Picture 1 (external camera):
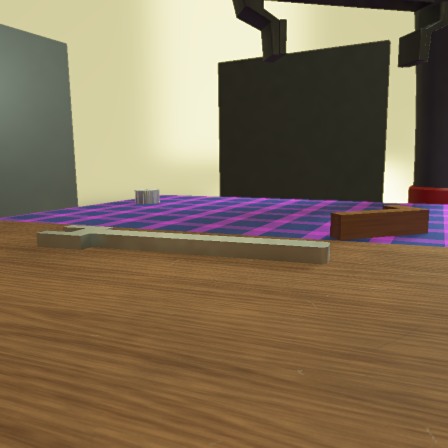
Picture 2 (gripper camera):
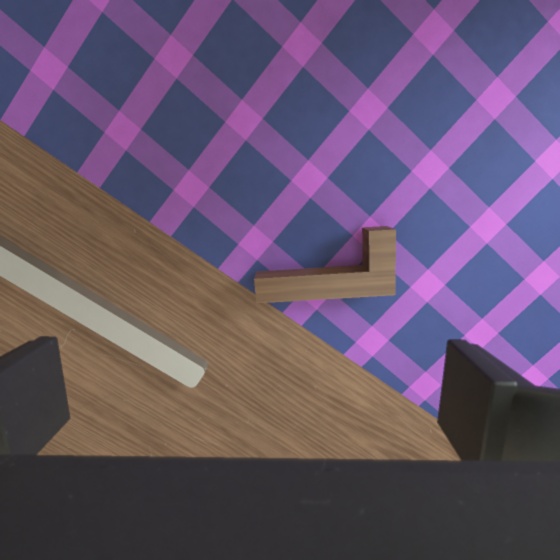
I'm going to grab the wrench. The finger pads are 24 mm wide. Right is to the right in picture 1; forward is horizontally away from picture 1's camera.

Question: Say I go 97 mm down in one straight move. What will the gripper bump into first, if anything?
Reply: Nothing
